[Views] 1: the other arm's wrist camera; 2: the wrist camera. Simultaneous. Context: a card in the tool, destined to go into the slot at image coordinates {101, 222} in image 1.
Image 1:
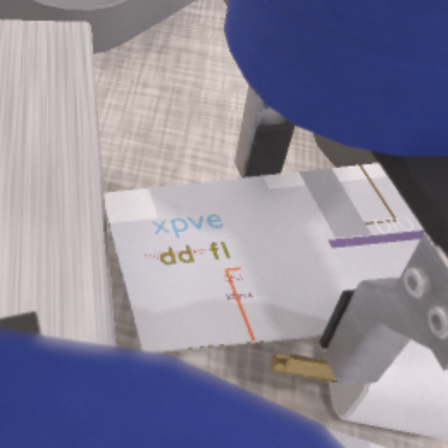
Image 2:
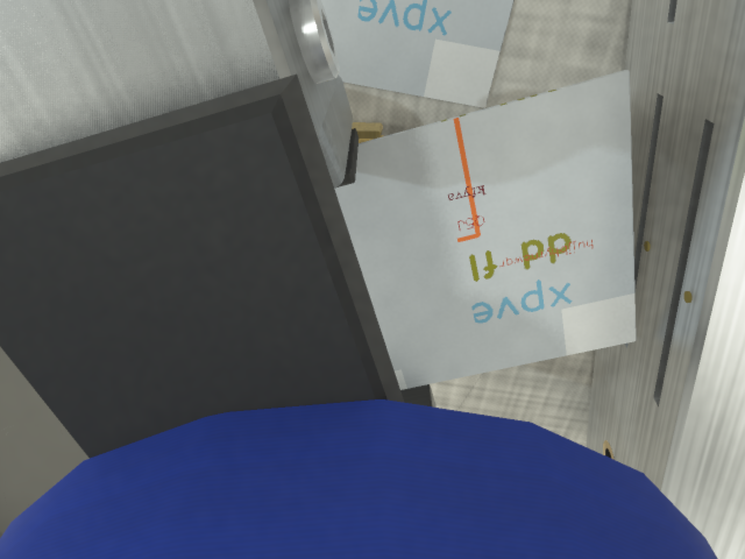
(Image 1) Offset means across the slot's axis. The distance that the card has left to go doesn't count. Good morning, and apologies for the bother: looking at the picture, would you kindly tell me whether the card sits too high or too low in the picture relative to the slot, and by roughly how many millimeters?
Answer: Too low, by 11.6 mm
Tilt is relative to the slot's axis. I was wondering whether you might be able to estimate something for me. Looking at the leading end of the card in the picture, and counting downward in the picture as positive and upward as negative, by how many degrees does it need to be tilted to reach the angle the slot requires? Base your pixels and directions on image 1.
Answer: -9.1°
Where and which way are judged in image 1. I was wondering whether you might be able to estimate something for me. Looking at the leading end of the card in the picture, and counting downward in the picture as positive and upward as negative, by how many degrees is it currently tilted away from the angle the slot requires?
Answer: +9.1°
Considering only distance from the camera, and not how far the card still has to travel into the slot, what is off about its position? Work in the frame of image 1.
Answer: It is too far from the camera
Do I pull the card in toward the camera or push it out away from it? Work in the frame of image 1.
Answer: Pull it in toward the camera, 1.5 mm.
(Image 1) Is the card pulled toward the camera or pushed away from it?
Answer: pushed
